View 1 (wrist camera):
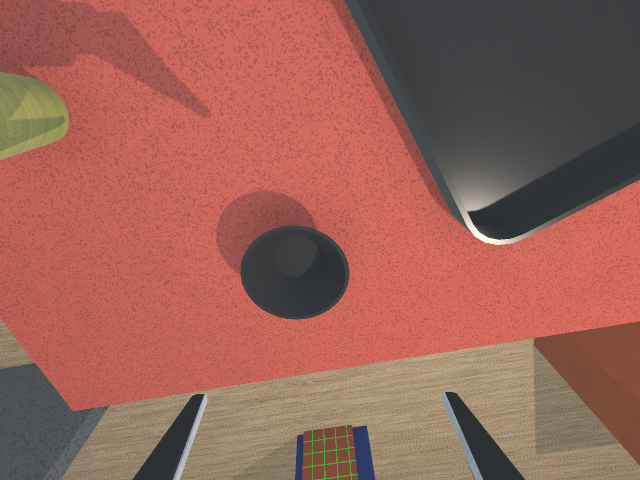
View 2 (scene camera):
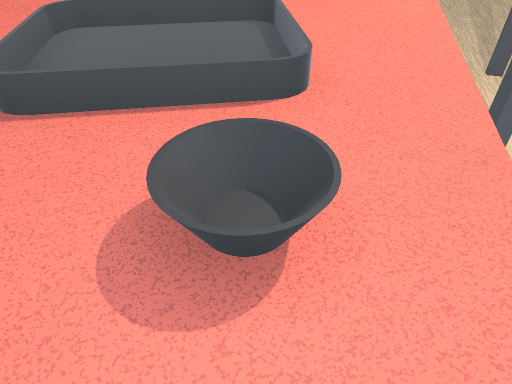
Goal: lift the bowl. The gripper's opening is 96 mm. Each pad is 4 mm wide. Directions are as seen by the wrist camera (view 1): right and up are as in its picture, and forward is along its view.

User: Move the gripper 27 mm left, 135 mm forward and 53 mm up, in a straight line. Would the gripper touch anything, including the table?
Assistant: No.

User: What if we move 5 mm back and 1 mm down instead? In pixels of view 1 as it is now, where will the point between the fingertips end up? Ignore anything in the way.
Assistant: (325, 403)

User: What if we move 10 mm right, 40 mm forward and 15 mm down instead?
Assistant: (343, 386)

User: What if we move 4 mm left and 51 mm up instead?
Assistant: (314, 271)
